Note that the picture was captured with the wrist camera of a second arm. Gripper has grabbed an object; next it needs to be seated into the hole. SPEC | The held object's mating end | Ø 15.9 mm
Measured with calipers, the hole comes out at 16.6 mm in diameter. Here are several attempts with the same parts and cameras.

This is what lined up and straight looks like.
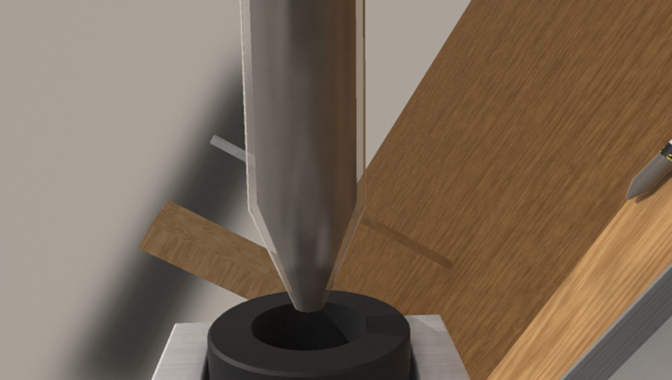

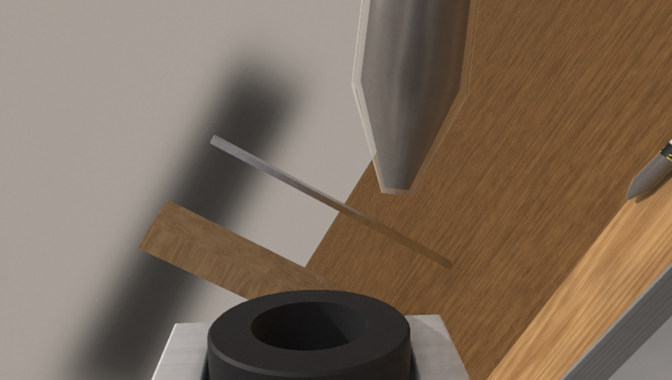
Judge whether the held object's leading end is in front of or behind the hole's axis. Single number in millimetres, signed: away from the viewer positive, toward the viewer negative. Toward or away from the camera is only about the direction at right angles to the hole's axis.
1
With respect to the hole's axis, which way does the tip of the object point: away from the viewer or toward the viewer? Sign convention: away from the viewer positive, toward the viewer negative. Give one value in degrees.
-9
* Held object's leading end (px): (396, 194)
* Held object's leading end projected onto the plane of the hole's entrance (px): (395, 319)
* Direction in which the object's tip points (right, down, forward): [-0.12, 0.99, 0.01]
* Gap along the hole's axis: 18 mm

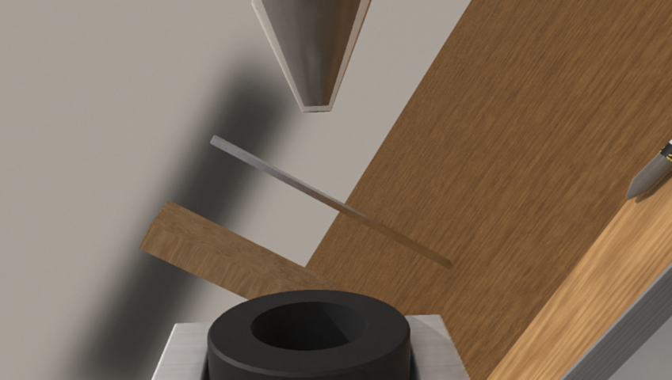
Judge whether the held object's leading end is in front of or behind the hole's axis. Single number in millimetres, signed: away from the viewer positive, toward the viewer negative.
3
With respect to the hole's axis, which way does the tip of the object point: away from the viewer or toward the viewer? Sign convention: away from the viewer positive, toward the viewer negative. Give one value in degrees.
1
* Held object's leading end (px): (316, 111)
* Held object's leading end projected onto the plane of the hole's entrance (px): (320, 314)
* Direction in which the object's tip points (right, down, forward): [0.04, 0.98, 0.19]
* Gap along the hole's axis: 30 mm

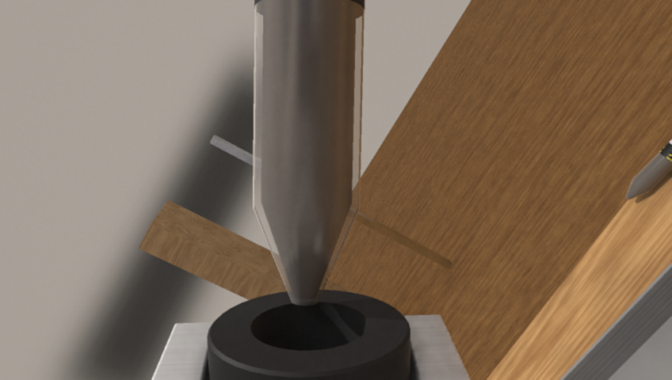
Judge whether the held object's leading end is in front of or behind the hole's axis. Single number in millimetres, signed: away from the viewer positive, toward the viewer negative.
5
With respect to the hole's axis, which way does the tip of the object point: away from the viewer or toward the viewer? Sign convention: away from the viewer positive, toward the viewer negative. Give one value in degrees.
-6
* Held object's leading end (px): (304, 301)
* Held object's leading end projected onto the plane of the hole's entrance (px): (305, 309)
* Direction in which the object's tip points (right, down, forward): [-0.02, 1.00, 0.06]
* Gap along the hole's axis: 1 mm

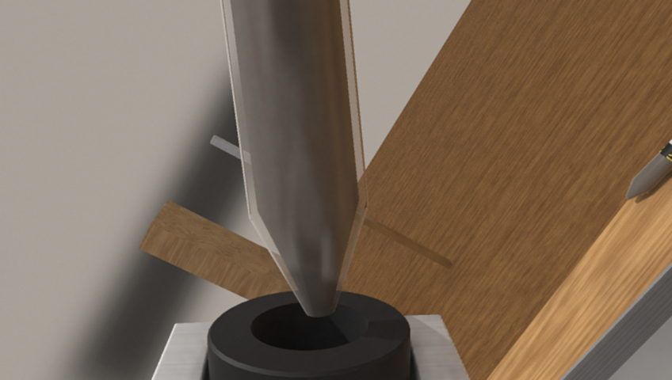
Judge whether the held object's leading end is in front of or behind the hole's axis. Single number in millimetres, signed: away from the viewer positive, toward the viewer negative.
-2
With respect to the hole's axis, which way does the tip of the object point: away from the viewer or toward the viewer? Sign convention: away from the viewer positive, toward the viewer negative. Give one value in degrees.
0
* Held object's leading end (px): (320, 311)
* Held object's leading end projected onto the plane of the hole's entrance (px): (320, 328)
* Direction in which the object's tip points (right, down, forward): [0.10, 0.98, 0.16]
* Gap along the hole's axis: 3 mm

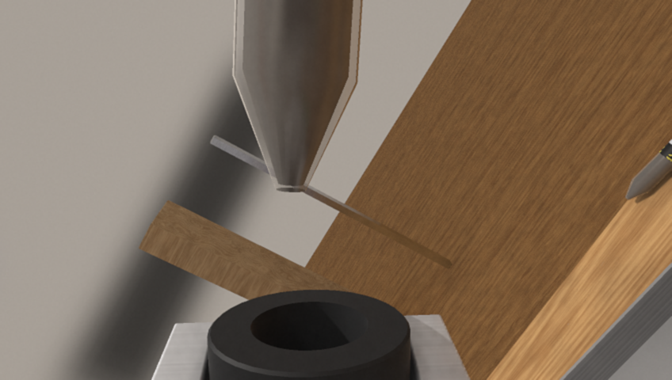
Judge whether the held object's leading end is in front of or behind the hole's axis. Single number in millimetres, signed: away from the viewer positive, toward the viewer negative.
-1
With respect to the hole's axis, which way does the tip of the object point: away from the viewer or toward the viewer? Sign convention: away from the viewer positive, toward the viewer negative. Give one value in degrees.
-1
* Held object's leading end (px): (290, 189)
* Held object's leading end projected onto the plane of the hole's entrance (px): (294, 328)
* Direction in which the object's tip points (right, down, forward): [-0.06, 0.99, 0.15]
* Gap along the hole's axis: 19 mm

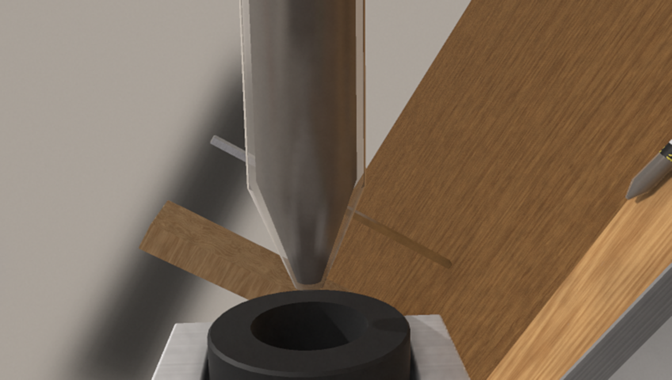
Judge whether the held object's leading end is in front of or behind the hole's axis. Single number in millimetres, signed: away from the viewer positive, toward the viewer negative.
0
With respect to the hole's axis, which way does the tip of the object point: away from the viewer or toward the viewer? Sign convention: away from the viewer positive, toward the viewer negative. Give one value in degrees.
0
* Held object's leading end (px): (309, 285)
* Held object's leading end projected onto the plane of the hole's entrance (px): (310, 323)
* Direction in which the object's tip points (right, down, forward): [0.01, 0.98, 0.17]
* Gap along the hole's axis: 6 mm
